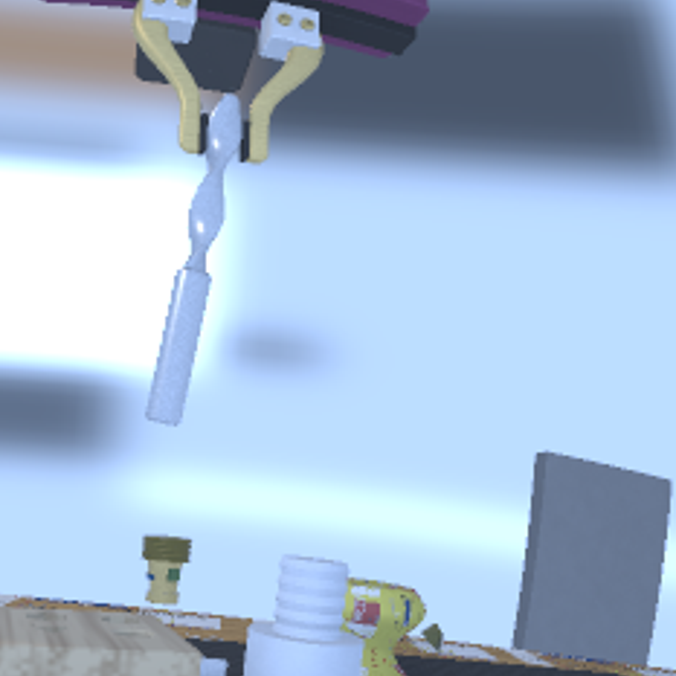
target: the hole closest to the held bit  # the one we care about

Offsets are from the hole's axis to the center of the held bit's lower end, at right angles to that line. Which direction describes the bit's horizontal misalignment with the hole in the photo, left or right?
Right

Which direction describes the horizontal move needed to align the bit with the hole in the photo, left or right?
Left

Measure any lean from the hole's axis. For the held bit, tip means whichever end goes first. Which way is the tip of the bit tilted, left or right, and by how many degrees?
Left, 7 degrees

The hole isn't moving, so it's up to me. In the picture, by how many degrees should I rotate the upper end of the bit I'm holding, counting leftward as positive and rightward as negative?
7°

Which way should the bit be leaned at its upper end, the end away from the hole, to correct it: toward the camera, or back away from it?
Back away from it
